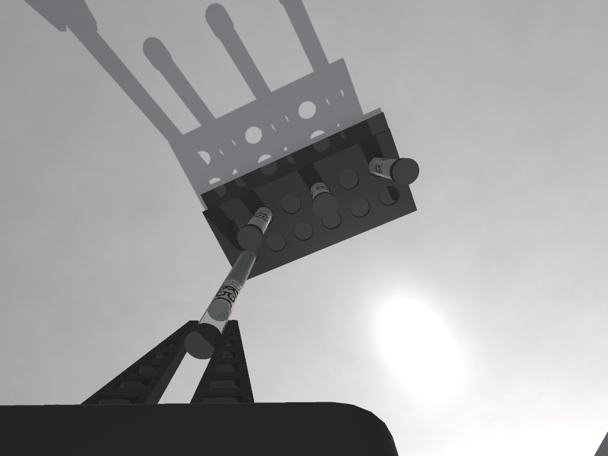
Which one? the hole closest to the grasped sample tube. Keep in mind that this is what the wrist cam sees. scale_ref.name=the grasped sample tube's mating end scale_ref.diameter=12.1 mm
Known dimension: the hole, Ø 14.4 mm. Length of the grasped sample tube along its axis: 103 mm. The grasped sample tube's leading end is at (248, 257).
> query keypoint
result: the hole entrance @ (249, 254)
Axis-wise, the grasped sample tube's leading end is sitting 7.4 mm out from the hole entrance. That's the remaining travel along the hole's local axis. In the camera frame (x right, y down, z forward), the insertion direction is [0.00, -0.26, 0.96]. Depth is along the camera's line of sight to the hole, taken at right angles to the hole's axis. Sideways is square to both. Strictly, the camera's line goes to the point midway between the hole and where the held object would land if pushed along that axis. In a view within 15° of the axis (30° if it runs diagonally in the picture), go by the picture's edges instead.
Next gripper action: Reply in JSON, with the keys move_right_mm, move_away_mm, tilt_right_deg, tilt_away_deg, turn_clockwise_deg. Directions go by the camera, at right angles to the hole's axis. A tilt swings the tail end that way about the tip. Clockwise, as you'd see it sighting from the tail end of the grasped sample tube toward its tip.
{"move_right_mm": 0.0, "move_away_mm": 0.3, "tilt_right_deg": 0, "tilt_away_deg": 0, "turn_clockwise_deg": 0}
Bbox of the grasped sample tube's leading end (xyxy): [241, 250, 255, 263]
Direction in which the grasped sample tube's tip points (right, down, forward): [0.00, -0.26, 0.96]
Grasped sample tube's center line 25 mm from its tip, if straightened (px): (241, 270)
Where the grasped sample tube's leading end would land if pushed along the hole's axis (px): (249, 253)
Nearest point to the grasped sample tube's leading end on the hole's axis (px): (247, 257)
